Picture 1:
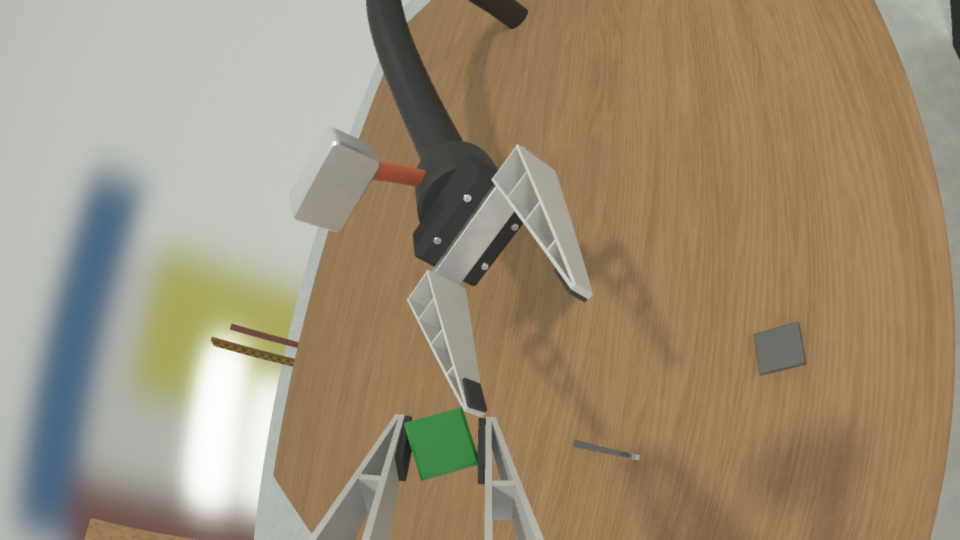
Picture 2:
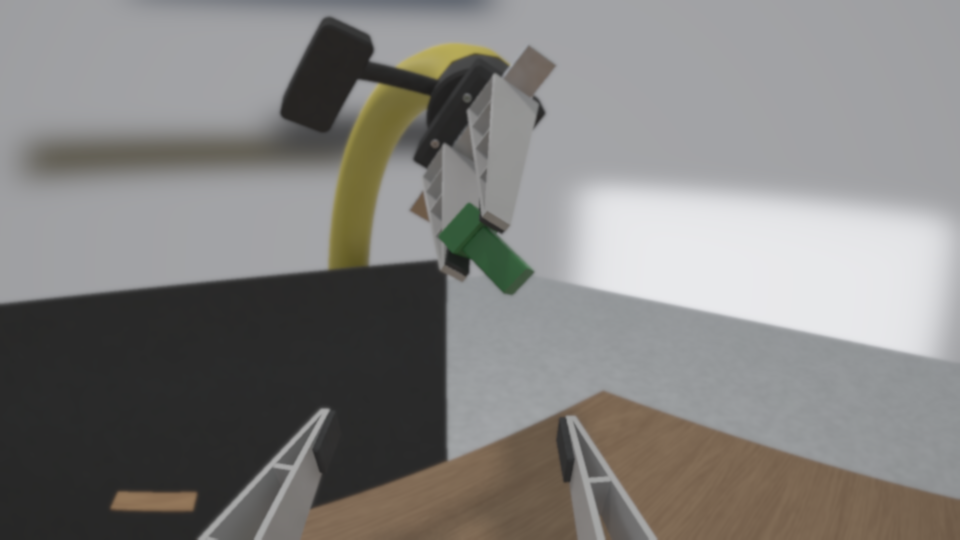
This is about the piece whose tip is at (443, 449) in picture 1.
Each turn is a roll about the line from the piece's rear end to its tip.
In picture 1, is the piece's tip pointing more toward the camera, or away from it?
Away
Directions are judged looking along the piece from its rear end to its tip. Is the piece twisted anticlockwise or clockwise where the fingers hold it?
Anticlockwise
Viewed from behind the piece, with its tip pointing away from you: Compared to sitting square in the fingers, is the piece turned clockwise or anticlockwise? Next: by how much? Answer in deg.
18° anticlockwise
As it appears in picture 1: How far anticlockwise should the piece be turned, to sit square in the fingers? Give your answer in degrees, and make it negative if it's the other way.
-18
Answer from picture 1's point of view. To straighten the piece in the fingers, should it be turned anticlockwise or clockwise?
Clockwise
